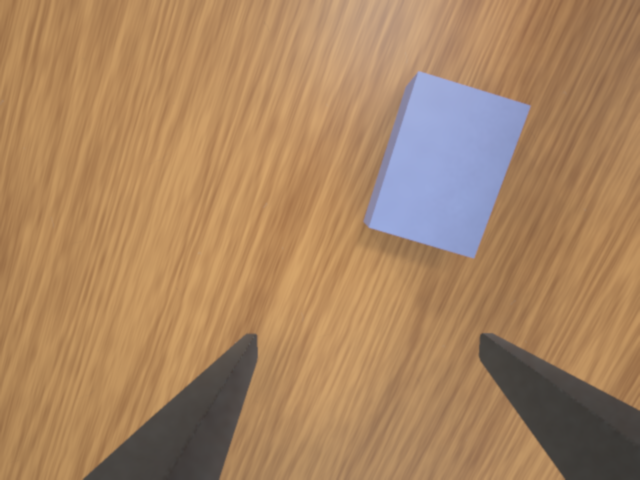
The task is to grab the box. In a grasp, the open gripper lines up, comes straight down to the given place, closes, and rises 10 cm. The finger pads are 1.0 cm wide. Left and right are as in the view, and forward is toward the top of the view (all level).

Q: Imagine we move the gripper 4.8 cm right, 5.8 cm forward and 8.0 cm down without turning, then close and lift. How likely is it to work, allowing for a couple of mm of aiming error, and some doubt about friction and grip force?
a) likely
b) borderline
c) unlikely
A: a

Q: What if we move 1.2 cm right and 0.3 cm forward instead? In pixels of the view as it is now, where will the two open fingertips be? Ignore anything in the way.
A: [291, 339] and [514, 338]

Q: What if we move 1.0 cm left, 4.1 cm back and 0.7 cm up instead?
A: [230, 463] and [451, 464]

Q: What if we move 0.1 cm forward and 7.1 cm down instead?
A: [282, 286] and [424, 285]

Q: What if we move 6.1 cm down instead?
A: [280, 293] and [429, 292]

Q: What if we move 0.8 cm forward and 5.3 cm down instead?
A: [277, 282] and [435, 282]

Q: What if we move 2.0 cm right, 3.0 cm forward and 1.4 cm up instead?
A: [313, 272] and [574, 271]

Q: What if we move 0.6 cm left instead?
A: [241, 345] and [462, 345]

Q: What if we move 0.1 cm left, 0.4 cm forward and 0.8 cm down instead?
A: [257, 326] and [467, 326]
